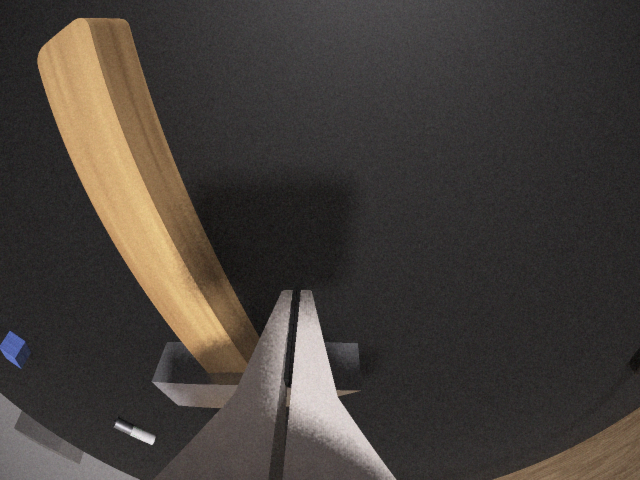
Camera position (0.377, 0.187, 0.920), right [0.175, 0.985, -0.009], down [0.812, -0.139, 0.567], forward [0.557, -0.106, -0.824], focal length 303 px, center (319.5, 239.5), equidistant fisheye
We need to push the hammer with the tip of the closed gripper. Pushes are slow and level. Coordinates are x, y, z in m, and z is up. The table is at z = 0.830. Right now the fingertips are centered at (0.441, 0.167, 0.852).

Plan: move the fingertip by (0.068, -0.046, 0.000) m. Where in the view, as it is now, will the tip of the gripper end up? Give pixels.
(241, 394)

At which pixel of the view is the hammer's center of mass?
(231, 367)

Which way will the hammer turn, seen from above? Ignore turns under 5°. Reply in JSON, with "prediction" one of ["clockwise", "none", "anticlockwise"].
{"prediction": "clockwise"}

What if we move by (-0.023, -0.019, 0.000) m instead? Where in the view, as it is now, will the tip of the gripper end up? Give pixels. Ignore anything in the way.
(214, 242)

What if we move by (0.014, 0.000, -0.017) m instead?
(308, 288)
